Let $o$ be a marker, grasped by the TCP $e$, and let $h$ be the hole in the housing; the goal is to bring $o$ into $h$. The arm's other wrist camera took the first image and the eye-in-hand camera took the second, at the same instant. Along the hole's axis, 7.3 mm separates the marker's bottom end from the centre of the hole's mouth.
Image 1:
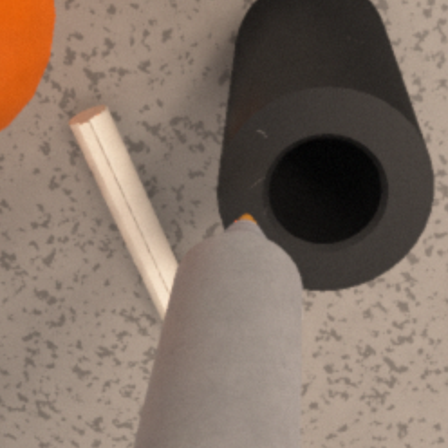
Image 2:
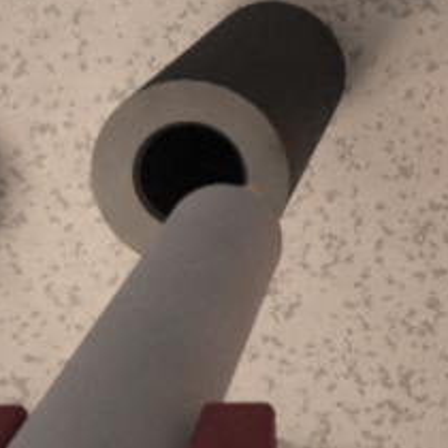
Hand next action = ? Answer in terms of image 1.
Move the marker 11.3 mm right. Then guide it straight in.
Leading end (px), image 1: (246, 219)
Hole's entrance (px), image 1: (325, 194)
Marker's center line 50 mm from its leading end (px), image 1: (220, 424)
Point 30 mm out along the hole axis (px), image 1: (334, 291)
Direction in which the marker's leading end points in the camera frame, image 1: [0.05, -0.54, 0.84]
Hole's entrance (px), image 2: (189, 176)
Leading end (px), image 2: (251, 189)
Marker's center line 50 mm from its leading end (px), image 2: (175, 331)
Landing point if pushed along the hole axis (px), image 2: (260, 175)
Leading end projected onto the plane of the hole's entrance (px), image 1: (247, 199)
